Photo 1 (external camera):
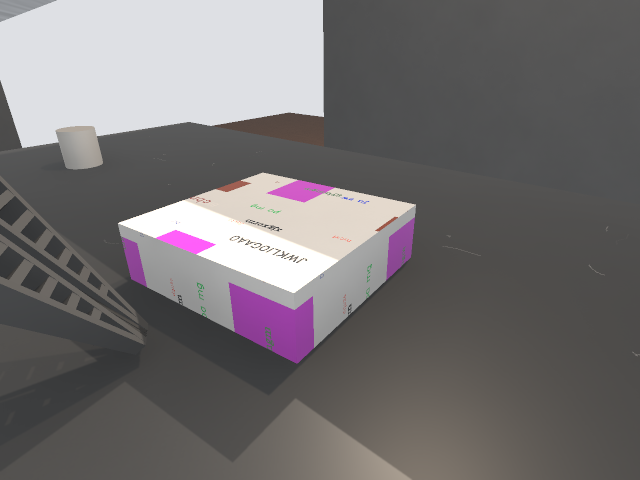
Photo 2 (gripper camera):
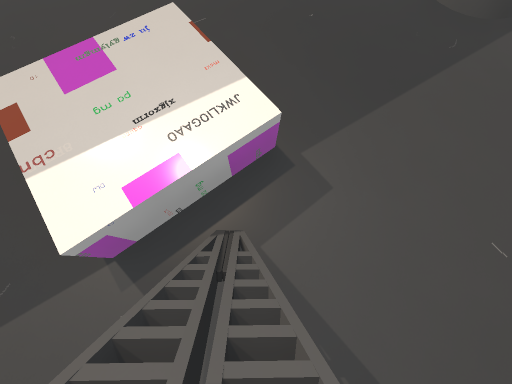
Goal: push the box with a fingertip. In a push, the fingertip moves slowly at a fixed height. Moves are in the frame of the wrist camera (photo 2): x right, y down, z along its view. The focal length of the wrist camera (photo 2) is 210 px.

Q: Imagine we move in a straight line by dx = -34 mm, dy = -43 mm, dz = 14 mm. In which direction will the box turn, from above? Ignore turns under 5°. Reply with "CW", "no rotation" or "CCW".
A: no rotation

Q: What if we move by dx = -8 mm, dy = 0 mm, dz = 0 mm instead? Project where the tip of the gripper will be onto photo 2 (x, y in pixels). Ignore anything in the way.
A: (212, 234)
